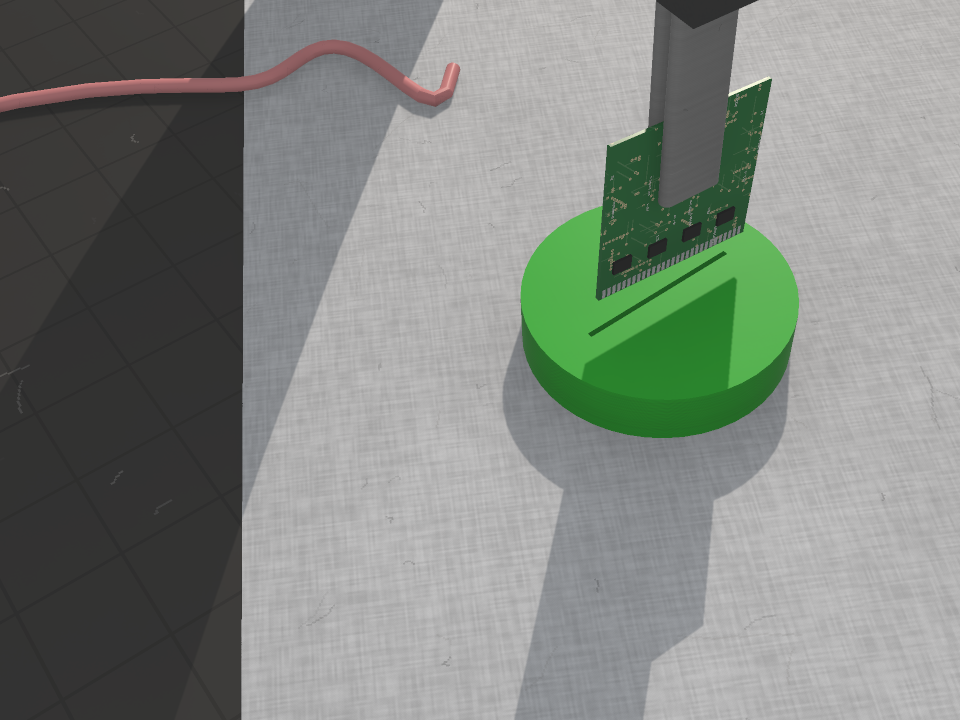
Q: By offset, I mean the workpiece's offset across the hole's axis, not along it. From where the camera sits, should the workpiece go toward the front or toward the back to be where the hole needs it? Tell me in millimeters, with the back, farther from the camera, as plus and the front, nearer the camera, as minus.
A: -3 mm

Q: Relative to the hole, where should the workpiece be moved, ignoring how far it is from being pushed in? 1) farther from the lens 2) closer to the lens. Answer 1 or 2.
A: 2

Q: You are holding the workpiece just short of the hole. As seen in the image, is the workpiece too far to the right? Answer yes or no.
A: Yes

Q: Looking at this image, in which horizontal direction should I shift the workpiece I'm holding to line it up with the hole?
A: To the left.

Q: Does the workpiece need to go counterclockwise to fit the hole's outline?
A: Yes

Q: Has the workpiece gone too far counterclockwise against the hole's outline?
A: No

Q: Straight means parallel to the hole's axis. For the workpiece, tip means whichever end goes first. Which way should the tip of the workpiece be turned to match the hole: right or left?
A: Right

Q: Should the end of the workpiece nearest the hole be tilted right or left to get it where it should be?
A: right

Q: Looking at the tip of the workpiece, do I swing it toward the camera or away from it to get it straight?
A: Away

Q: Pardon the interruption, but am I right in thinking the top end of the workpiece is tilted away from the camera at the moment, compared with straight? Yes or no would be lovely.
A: Yes
